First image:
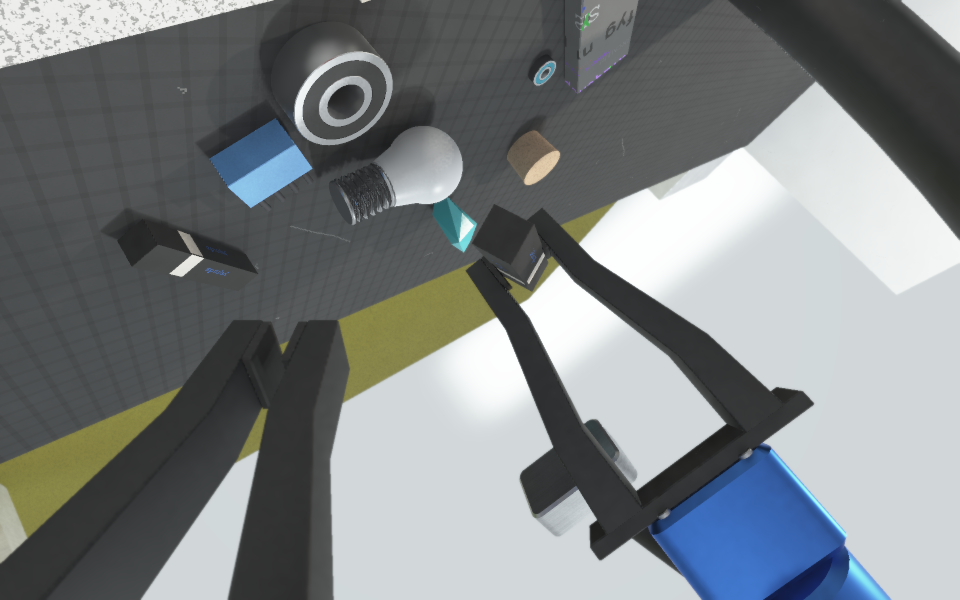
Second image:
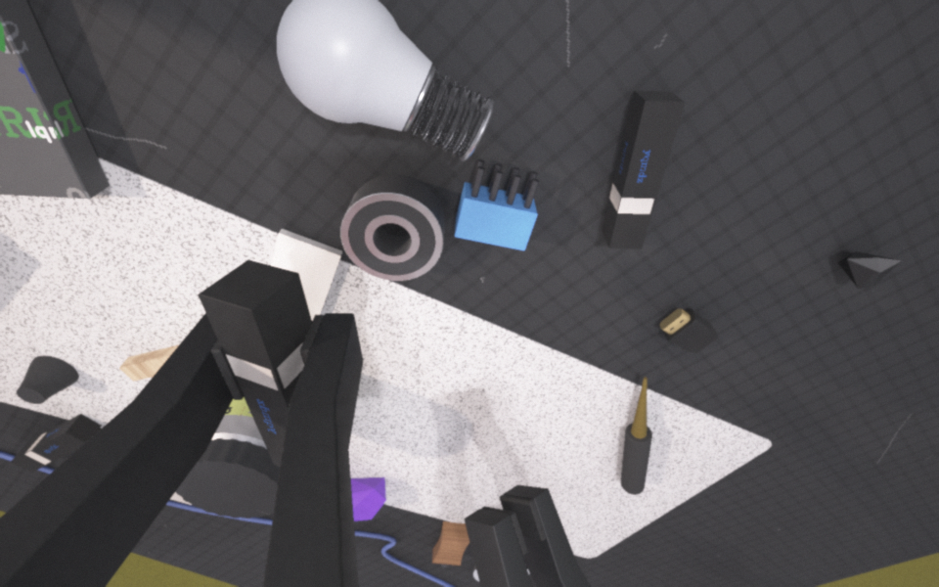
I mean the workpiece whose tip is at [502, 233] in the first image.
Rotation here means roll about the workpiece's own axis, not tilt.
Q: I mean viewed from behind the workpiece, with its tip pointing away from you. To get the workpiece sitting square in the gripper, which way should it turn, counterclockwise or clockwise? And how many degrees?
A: 22 degrees counterclockwise
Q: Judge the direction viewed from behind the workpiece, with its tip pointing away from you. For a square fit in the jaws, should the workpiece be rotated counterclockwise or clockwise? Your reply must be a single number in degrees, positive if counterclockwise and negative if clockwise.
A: +22
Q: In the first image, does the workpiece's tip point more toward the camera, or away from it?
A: Toward
